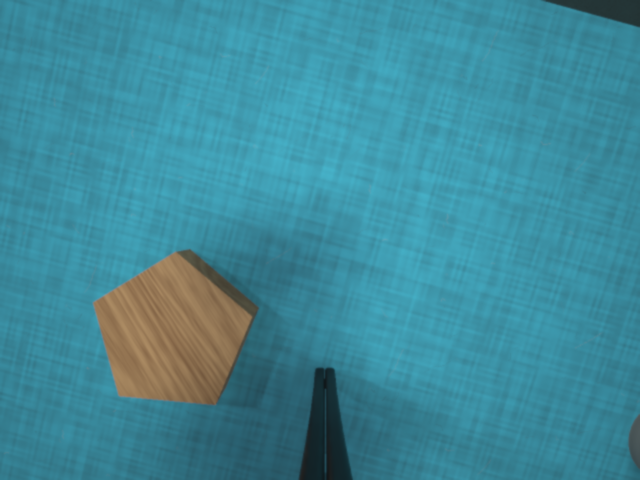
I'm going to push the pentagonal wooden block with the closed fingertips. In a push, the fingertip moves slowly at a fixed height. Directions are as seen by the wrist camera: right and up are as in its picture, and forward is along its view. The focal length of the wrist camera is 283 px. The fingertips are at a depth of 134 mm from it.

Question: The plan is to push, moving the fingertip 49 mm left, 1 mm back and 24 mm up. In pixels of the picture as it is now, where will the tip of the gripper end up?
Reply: (222, 323)

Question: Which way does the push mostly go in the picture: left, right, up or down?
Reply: left

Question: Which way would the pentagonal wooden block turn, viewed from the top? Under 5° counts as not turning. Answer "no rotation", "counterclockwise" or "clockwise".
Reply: counterclockwise
